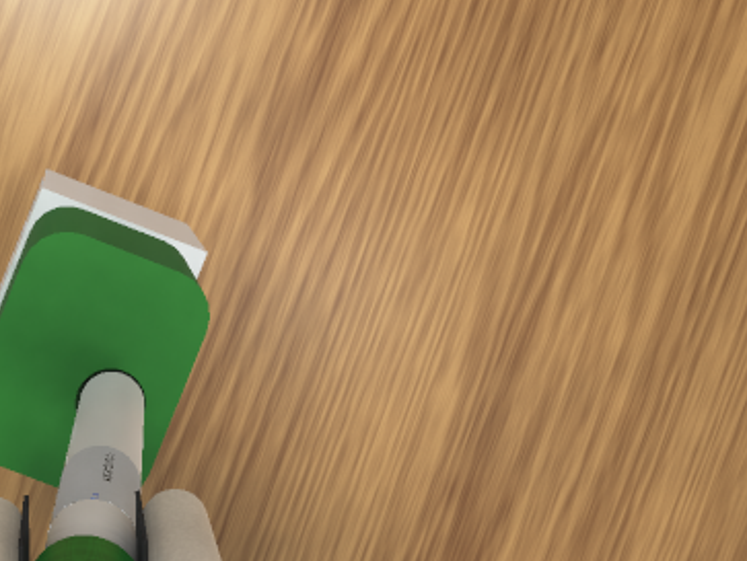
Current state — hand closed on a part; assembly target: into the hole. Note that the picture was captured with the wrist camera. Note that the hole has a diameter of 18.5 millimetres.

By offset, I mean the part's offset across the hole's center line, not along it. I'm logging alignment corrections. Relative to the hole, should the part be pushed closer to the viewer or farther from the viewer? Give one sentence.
It should be pushed farther from the viewer.

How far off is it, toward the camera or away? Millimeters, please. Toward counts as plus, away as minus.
+3.1 mm

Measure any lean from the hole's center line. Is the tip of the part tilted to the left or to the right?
The tip is tilted to the right.

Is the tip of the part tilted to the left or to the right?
The tip is tilted to the right.

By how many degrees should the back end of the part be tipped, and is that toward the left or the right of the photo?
5°, toward the right.
